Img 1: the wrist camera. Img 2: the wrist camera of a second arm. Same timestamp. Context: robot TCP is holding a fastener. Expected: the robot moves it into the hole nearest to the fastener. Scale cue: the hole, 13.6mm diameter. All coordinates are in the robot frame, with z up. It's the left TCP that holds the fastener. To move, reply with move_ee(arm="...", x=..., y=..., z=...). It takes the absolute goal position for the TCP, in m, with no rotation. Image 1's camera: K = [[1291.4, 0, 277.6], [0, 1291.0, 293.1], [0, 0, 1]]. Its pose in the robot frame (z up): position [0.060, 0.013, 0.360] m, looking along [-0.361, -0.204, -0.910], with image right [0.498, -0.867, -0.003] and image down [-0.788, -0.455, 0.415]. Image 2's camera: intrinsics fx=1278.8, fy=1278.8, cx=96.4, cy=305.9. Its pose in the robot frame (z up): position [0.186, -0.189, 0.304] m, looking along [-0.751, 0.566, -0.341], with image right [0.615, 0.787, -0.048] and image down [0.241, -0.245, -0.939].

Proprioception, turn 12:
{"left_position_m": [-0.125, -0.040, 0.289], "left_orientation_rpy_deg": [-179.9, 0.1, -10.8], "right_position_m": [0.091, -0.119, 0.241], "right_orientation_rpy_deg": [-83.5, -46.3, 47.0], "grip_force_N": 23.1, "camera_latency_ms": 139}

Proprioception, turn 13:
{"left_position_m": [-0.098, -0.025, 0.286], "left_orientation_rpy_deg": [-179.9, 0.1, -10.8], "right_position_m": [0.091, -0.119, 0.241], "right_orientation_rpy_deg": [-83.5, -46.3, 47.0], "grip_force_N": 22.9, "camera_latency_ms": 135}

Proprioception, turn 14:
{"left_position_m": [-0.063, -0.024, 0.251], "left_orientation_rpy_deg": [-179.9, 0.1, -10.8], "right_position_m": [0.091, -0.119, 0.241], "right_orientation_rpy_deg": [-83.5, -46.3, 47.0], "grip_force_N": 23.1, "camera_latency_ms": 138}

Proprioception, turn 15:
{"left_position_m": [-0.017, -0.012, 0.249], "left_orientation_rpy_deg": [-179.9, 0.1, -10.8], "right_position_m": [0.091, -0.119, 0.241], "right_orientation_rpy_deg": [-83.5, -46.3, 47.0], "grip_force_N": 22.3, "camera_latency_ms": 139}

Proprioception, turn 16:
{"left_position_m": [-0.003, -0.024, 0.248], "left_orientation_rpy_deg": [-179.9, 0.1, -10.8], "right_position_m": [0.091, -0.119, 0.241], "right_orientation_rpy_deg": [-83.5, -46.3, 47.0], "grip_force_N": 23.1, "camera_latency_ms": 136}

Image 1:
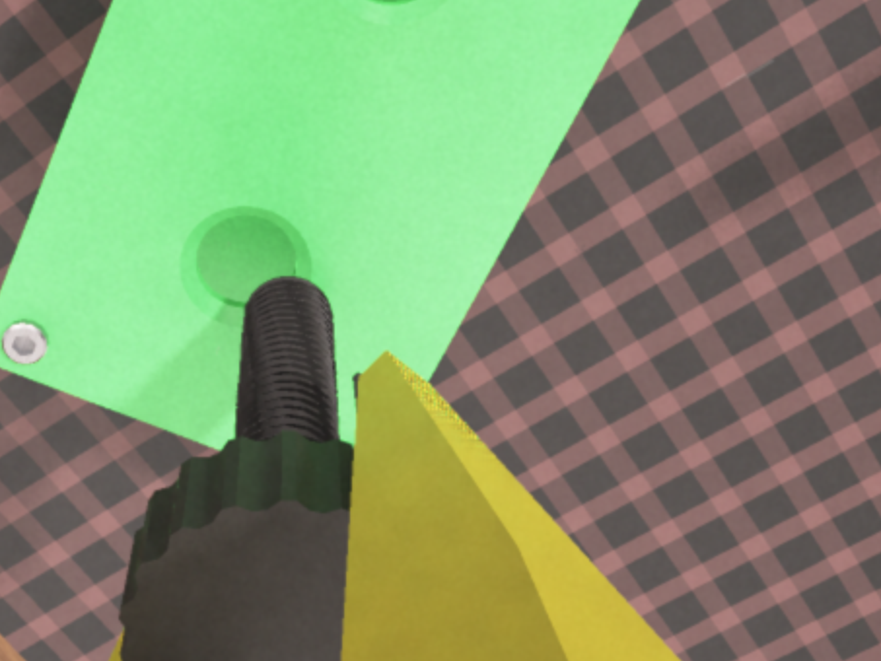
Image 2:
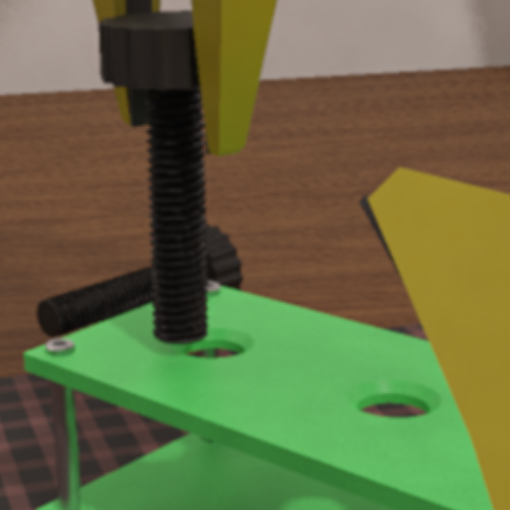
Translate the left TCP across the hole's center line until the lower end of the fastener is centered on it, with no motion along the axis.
move_ee(arm="left", x=-0.001, y=-0.016, z=0.248)
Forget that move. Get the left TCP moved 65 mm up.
move_ee(arm="left", x=-0.003, y=-0.024, z=0.313)
